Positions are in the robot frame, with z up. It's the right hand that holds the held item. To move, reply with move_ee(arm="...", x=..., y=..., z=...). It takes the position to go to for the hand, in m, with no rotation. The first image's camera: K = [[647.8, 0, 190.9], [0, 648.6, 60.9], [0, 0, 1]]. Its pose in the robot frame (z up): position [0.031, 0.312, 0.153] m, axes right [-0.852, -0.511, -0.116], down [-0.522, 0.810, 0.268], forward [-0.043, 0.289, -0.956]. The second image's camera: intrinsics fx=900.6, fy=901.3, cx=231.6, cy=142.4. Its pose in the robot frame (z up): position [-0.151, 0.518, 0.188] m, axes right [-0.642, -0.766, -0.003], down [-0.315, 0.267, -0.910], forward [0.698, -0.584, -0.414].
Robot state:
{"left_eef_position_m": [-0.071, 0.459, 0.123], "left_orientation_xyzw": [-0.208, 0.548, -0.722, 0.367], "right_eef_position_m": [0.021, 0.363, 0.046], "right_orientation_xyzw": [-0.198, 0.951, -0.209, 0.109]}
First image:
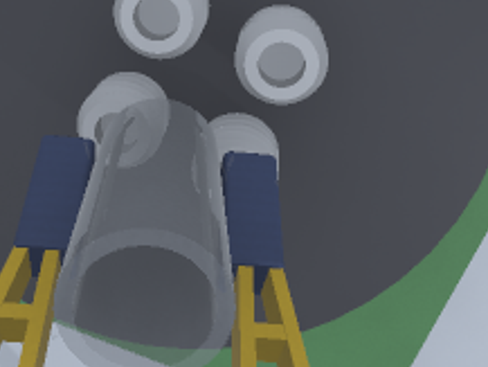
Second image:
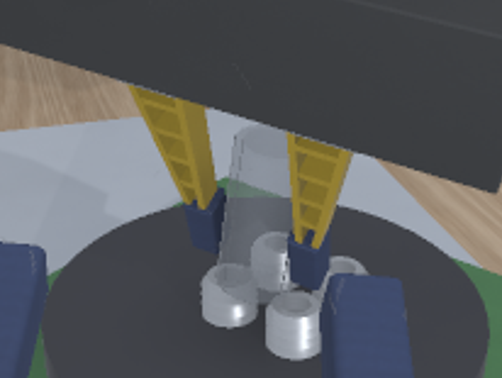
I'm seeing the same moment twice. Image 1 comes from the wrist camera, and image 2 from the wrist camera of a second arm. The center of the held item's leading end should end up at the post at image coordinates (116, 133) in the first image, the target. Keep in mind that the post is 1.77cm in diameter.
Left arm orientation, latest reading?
[-0.208, 0.548, -0.722, 0.367]
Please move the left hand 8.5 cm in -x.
move_ee(arm="left", x=-0.156, y=0.459, z=0.123)
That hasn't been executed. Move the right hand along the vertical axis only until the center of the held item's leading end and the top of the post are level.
move_ee(arm="right", x=0.021, y=0.363, z=0.044)
